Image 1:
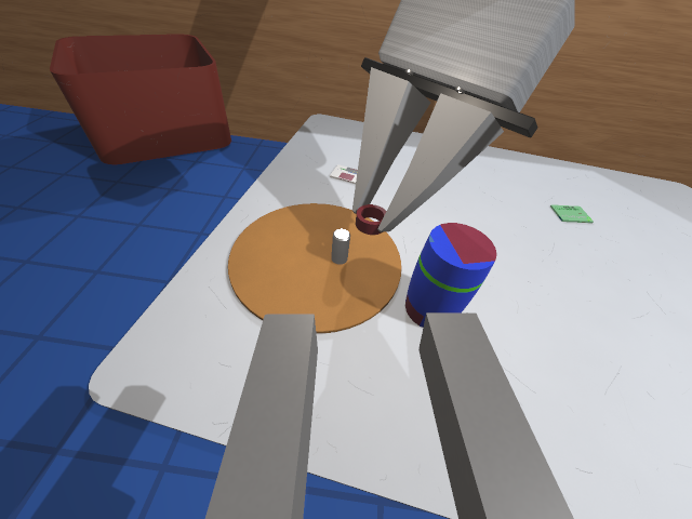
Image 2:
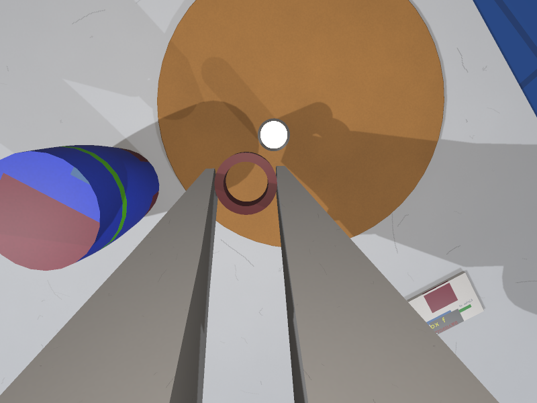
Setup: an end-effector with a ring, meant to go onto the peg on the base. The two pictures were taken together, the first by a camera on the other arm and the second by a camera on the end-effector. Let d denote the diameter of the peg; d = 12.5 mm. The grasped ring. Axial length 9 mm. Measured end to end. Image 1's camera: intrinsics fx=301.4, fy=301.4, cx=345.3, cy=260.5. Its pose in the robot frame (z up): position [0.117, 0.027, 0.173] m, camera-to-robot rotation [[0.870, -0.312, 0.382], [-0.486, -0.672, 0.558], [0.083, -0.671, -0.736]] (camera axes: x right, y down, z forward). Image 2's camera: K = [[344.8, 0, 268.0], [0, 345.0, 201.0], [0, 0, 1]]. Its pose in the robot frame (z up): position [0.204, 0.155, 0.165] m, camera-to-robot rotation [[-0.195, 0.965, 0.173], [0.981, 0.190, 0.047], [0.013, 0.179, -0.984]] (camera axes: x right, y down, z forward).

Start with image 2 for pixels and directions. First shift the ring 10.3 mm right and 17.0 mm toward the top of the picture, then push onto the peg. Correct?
Yes. It's already straight, so go ahead.
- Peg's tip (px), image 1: [341, 233]
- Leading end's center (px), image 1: [370, 224]
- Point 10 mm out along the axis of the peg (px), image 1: [342, 222]
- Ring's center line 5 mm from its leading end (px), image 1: [371, 219]
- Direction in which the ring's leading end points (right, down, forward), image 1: [-0.07, 0.68, 0.73]
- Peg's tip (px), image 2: [273, 134]
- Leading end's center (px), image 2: [246, 181]
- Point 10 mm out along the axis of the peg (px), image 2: [274, 134]
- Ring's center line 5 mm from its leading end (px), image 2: [246, 182]
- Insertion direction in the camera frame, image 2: [-0.01, -0.18, 0.98]
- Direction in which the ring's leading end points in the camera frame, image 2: [-0.03, -0.17, 0.98]
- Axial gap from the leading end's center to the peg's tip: 7.1 mm
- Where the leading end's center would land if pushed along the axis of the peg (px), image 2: [247, 178]
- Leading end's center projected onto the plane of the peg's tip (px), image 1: [369, 232]
